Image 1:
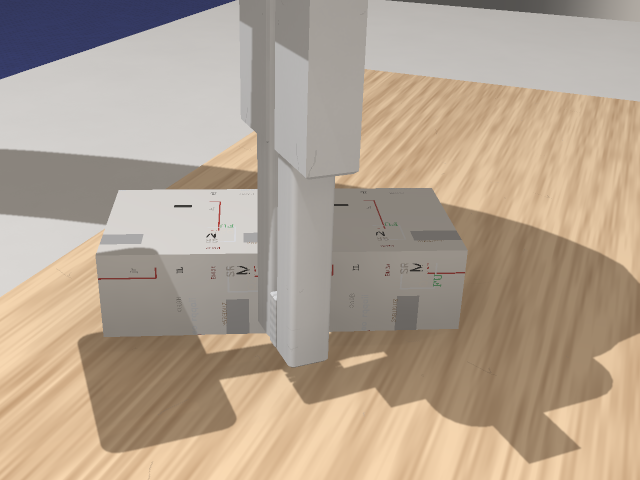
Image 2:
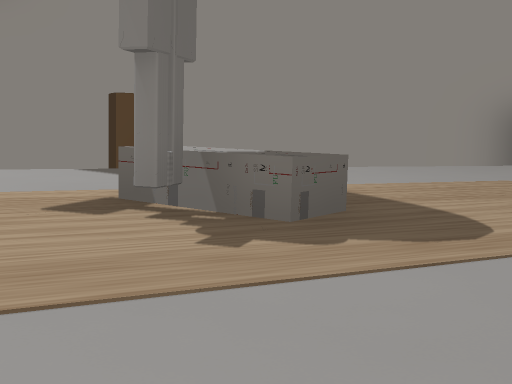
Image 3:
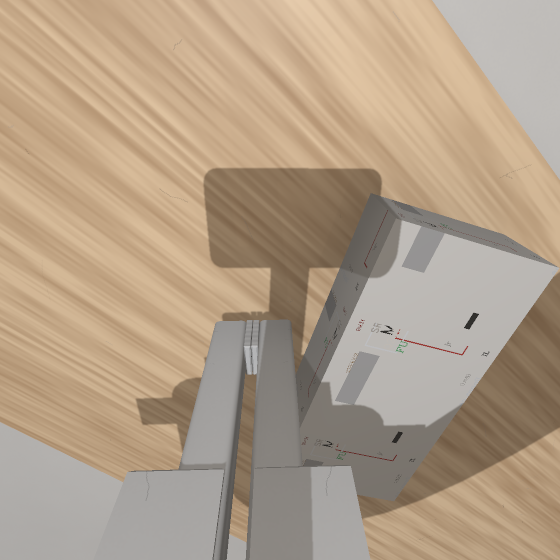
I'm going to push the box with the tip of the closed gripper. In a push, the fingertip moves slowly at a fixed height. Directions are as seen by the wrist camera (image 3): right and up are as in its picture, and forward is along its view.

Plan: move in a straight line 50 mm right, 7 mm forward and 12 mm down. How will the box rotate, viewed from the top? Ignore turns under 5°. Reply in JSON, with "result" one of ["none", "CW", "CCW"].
{"result": "none"}
